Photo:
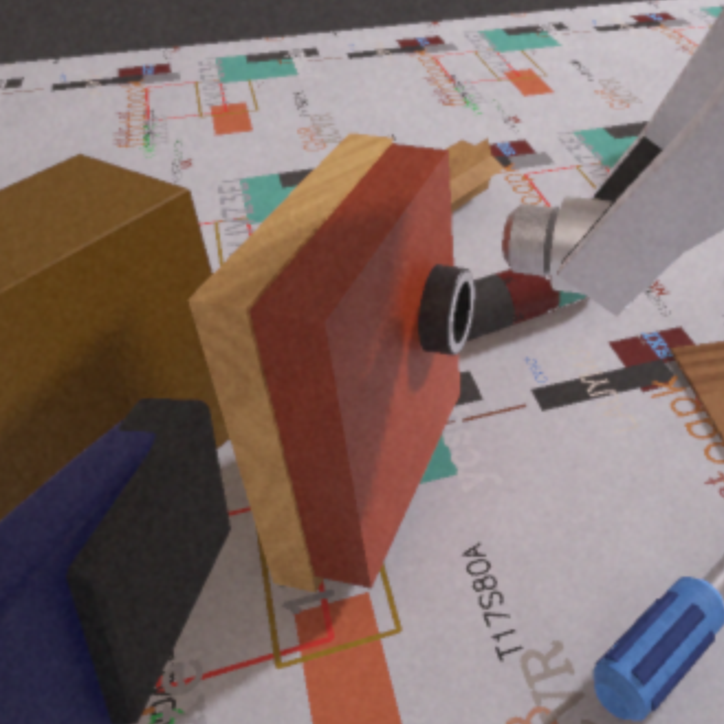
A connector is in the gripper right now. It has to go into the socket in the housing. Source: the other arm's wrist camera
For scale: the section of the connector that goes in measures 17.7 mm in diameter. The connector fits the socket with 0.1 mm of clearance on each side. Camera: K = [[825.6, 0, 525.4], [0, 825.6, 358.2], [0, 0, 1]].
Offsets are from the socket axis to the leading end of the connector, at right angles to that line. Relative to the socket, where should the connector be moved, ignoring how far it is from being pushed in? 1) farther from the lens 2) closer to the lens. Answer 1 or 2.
1
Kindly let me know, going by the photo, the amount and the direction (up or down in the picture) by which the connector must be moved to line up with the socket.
Down, 21.9 mm
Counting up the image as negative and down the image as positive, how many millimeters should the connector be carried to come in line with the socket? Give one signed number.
+21.9 mm
